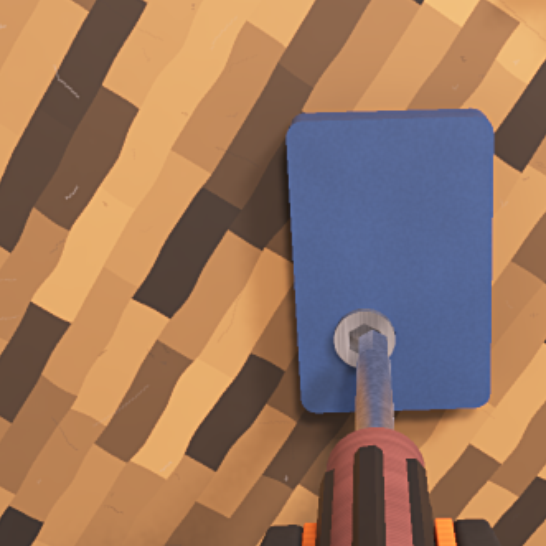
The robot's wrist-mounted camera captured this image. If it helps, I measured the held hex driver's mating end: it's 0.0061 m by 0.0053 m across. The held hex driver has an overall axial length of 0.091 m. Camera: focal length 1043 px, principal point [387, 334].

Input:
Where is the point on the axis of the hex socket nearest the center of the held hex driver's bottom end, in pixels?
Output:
[364, 352]

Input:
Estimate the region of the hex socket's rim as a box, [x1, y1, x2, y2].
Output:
[348, 324, 380, 356]

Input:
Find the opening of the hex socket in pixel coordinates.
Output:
[364, 340]

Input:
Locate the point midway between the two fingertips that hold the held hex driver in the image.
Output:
[378, 535]

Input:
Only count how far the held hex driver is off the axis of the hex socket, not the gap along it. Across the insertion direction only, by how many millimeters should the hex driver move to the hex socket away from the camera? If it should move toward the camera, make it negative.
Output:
+2 mm

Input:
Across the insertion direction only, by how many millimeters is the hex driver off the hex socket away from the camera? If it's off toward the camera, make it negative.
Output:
-2 mm

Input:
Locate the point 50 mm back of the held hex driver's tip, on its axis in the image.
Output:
[375, 472]

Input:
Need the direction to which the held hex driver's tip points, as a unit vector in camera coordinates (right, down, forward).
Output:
[-0.02, -0.36, 0.93]

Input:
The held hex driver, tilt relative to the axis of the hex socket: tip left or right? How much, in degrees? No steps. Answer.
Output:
0 deg

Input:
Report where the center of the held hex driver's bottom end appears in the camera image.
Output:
[373, 343]

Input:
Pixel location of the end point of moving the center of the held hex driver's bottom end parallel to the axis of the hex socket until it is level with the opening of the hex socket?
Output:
[372, 331]

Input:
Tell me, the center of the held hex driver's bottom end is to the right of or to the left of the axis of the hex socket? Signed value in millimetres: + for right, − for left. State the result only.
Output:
+2

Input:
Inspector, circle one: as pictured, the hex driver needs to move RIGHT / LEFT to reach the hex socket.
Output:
Left

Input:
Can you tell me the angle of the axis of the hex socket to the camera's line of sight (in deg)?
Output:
21 deg
